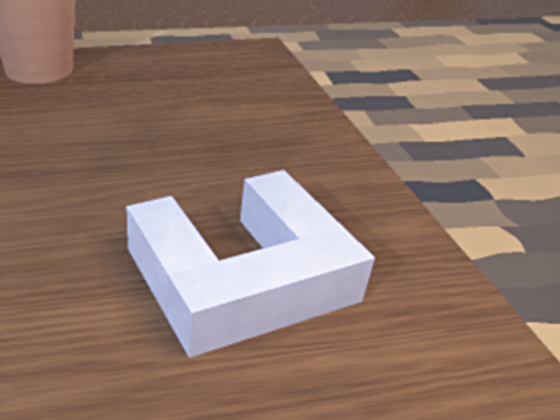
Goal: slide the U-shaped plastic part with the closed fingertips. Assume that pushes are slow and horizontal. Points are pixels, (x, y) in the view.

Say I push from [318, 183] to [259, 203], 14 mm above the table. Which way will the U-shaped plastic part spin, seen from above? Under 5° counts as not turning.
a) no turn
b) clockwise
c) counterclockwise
c
